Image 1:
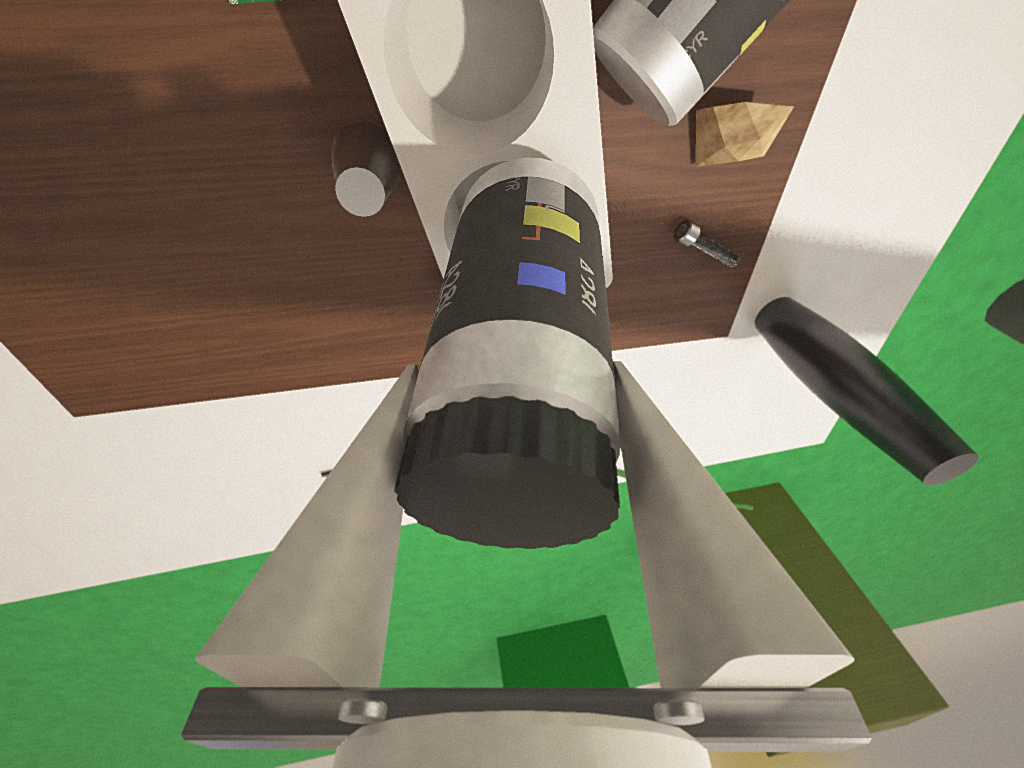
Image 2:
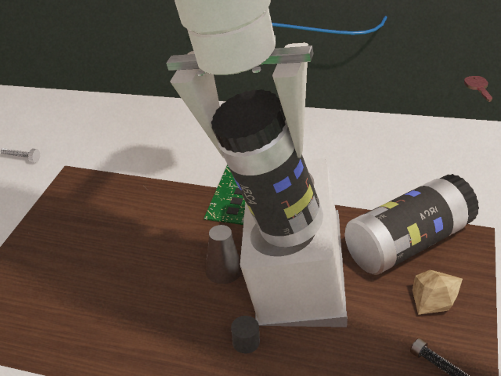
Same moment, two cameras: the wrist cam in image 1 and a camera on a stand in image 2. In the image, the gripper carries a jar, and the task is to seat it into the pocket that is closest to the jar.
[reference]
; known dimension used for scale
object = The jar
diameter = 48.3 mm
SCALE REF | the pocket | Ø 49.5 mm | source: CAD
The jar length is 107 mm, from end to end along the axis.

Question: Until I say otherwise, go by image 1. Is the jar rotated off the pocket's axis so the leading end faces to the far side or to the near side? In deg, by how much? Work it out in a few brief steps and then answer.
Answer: If it were straight, the jar would be seen about 24° from end-on
It's seen about 31° from end-on
Its tail end leans 31 - 24 = 7° to the far side, so its leading end points to the near side
Final answer: near side, 7°

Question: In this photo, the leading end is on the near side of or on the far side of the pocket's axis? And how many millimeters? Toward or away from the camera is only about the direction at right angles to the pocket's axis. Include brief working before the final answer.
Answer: Image 1: leading end at (529, 224), pocket at (510, 232)
Image 2: leading end at (292, 222), pocket at (282, 232)
Let g be the gap along the axis, d the offset away from image 1's camera, and s the offset to the right in image 1
s ≈ 7.1 mm
In image 1 it looks -2.3 mm out along the axis: 0.42 g + 0.91 d - 0.04 s = -2.3
In image 2 it looks 5.2 mm out along the axis: 0.73 g - 0.64 d - 0.24 s = 5.2
Solving: g = 5.4 mm, d = -4.7 mm
Final answer: near side, 4.7 mm

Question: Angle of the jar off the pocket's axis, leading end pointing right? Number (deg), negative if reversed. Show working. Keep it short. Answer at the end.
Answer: Leading end at (529, 224)
50 mm back along its center line: (521, 320)
If it were straight, that would be at (535, 303)
The difference has a component of 14.7 px left
At about 3.56 px/mm, that's 14.7 / 3.56 = 4.1 mm
Its tail end leans asin(4.1 / 50) = 5° that way, so its leading end points right
Final answer: 5

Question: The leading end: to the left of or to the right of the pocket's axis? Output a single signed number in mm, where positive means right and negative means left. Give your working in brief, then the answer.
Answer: Leading end at (529, 224), pocket at (510, 232)
Gap along the axis ≈ 5.3 mm
Pushed straight in, it lands at (528, 218)
Its miss has a component of 19.4 px right
Scale that way ≈ 2.71 px/mm
Offset = 19.4 / 2.71 = 7.2 mm
Final answer: 7.2
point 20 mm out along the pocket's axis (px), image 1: (510, 258)
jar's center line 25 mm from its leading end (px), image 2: (282, 200)
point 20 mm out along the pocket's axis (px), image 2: (277, 212)
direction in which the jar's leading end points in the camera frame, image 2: [0.32, 0.67, 0.67]
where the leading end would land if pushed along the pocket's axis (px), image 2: (293, 227)

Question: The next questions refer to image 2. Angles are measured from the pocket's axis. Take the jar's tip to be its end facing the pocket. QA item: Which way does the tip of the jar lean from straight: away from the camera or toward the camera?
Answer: The tip leans 5° away from the camera.

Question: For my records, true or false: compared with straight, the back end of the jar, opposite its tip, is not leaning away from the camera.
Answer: True
